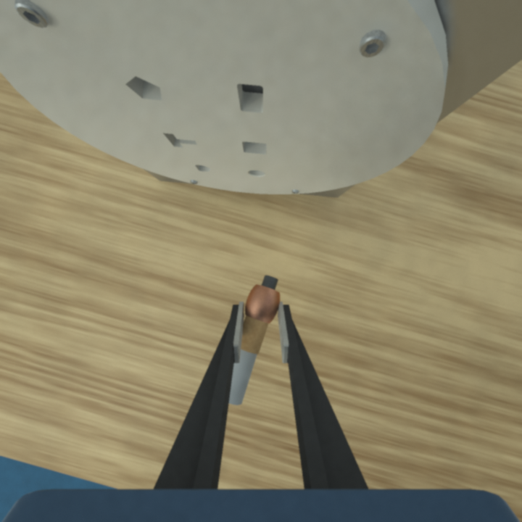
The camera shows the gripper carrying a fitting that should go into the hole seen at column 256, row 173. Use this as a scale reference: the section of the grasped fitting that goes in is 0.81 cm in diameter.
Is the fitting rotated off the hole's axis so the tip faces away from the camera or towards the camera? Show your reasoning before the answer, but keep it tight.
If it were straight, the fitting would be seen about 96° from end-on
It's seen about 82° from end-on
Its rear end leans 96 - 82 = 14° towards the camera, so its tip points away from the camera
=> Away
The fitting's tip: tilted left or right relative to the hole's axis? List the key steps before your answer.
Tip at [271, 277]
50 mm back along its center line: [240, 367]
If it were straight, that would be at [263, 364]
The difference has a component of 21.9 px left
At about 1.83 px/mm, that's 21.9 / 1.83 = 12.0 mm
Its rear end leans asin(12.0 / 50) = 14° that way, so its tip points right
=> Right
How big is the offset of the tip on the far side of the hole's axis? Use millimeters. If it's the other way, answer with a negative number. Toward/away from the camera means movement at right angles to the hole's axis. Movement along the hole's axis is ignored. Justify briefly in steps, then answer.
Tip at [271, 277], hole at [256, 173]
Gap along the axis ≈ 56.7 mm
Pushed straight in, it lands at [281, 175]
Its miss has a component of 0.3 px towards the camera
Scale that way ≈ 0.62 px/mm
Offset = 0.3 / 0.62 = 0.5 mm
=> -0.5
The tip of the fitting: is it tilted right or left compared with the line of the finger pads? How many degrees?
Right, 19 deg
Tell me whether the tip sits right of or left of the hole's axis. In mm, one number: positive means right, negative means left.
13.8
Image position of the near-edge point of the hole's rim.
[256, 170]
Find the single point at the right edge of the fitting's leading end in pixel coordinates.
[278, 279]
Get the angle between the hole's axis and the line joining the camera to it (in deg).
71 deg
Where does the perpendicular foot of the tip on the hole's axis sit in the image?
[247, 274]
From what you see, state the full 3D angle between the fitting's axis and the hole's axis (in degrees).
19 deg
